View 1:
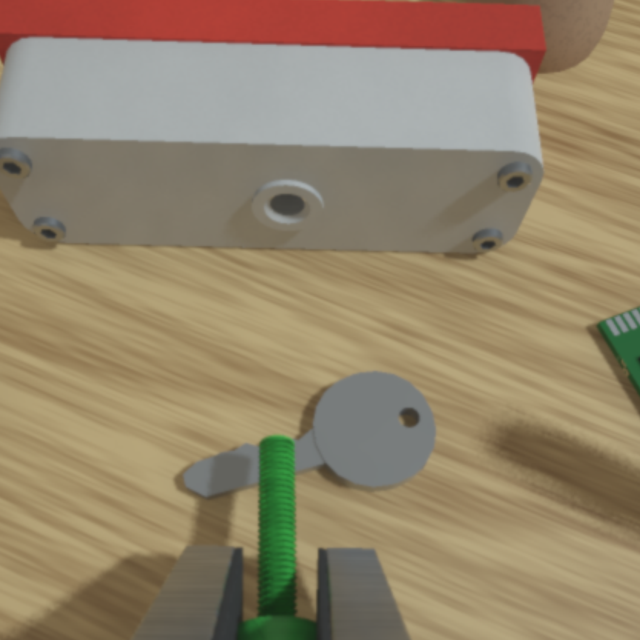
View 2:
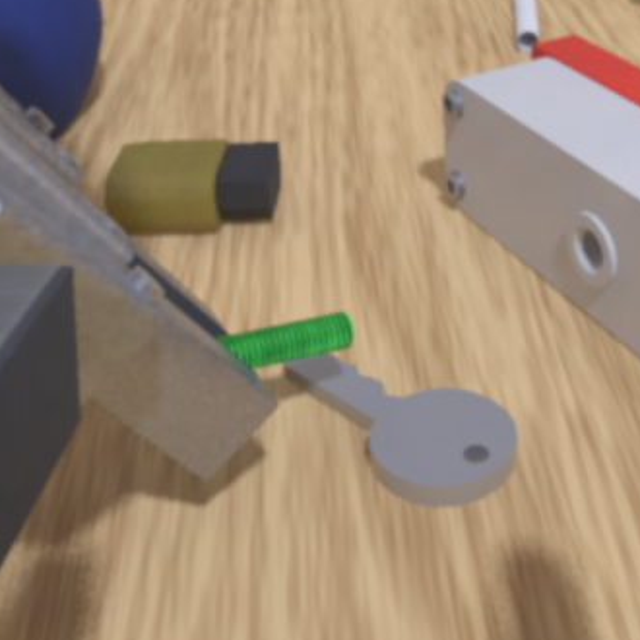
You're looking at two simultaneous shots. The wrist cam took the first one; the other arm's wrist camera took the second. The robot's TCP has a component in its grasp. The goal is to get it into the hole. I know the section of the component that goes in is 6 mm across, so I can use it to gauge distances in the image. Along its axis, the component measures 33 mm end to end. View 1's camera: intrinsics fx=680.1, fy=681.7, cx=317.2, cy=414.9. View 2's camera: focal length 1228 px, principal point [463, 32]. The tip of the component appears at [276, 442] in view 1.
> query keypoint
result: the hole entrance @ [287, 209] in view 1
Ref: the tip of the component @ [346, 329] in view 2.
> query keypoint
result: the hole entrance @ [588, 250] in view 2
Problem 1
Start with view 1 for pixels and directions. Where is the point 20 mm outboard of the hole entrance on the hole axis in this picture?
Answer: [284, 301]

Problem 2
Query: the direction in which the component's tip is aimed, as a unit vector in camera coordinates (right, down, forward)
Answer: [-0.03, -0.86, 0.50]

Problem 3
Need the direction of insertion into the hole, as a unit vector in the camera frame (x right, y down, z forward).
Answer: [0.01, -0.93, 0.36]

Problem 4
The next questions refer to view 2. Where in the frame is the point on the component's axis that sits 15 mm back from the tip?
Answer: [258, 348]

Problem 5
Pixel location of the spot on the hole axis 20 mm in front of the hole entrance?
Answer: [491, 283]

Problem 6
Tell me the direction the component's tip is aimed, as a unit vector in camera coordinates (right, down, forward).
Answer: [0.83, -0.06, 0.55]

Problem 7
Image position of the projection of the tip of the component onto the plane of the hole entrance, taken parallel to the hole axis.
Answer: [587, 246]

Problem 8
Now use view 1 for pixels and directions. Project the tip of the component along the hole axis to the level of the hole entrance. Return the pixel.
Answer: [285, 207]

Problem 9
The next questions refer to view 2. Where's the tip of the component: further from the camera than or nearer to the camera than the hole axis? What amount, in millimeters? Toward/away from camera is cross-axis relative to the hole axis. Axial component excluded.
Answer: 0.0 mm

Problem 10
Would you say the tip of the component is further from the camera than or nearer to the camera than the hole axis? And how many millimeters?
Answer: 0.0 mm

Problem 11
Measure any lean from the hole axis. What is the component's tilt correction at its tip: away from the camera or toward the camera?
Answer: The tip needs 7° toward the camera.

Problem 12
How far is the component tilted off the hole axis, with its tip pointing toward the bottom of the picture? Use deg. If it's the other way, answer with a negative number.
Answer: 6

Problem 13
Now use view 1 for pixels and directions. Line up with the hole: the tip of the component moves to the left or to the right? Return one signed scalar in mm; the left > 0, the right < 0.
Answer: -0.4
